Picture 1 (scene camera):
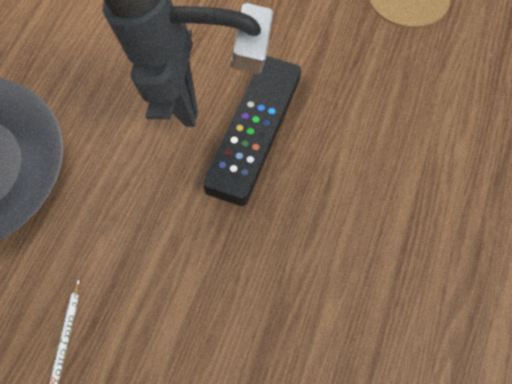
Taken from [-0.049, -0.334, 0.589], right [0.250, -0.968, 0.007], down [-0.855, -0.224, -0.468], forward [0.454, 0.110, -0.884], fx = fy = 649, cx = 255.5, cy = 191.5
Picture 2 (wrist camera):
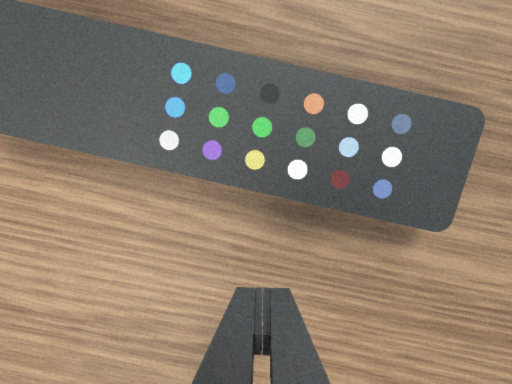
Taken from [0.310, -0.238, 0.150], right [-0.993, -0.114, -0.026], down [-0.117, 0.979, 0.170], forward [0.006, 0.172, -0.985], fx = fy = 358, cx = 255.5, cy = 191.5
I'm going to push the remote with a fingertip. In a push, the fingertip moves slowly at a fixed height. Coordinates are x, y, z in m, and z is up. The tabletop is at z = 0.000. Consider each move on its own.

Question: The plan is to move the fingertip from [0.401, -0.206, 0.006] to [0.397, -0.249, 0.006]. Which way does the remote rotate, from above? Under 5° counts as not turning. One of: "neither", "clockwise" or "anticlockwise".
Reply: clockwise

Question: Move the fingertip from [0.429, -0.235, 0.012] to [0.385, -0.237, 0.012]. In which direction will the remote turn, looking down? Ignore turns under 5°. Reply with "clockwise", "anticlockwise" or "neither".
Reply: neither

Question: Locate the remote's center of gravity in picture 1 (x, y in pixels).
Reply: [254, 127]

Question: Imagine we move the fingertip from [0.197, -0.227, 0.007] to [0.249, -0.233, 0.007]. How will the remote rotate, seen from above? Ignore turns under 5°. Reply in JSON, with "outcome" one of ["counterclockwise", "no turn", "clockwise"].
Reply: {"outcome": "no turn"}
